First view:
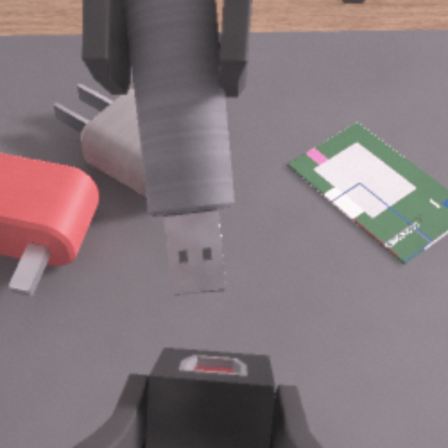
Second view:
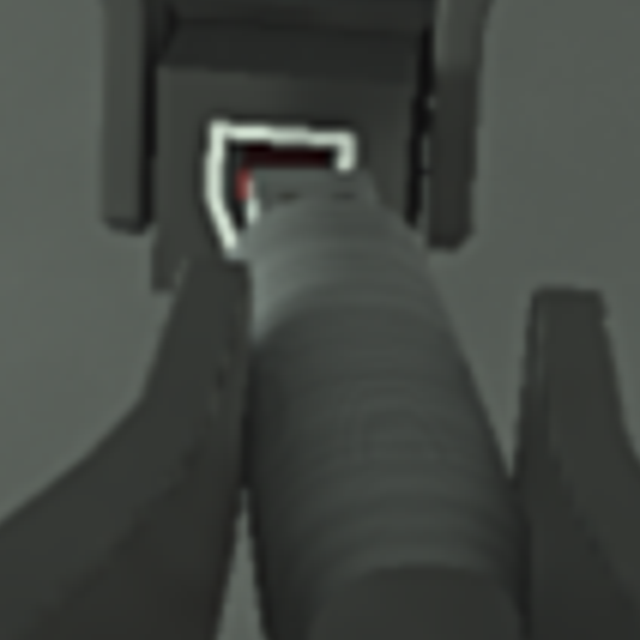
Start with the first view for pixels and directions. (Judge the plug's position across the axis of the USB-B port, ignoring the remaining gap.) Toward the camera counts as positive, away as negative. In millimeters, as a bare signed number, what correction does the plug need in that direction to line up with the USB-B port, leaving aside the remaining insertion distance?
-3.0

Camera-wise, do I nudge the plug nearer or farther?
farther

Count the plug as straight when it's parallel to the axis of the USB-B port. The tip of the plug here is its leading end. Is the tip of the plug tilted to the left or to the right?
The tip is tilted to the right.

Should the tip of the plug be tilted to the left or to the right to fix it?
The tip should be tilted to the left.

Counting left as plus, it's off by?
3.0 mm

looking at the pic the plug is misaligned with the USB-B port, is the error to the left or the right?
to the left

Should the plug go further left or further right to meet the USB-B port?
right
